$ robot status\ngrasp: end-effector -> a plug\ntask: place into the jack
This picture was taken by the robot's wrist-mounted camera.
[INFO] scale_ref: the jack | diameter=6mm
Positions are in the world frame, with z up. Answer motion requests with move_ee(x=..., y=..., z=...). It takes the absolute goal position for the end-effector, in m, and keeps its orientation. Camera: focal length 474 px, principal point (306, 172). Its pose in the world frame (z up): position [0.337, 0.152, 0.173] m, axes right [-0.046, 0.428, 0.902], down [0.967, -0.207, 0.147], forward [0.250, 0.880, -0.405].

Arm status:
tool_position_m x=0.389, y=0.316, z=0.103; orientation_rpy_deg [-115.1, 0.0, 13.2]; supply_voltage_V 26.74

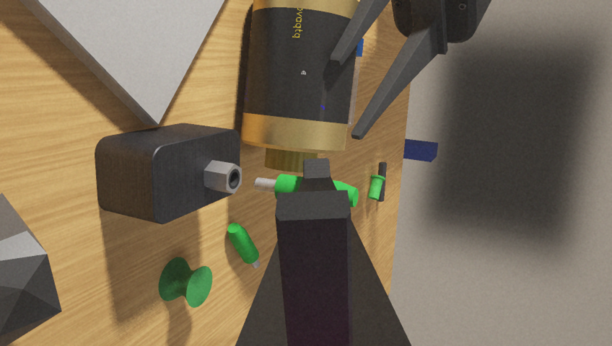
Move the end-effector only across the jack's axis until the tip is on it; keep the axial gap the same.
move_ee(x=0.388, y=0.316, z=0.103)
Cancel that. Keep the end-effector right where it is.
move_ee(x=0.389, y=0.316, z=0.103)
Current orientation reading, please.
[-115.1, 0.0, 13.2]
